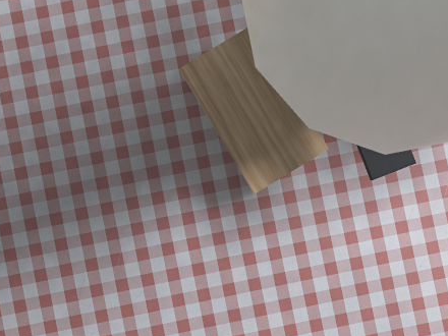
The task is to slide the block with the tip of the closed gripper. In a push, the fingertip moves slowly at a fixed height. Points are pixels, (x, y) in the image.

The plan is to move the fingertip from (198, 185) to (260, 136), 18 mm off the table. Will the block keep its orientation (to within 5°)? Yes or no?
No
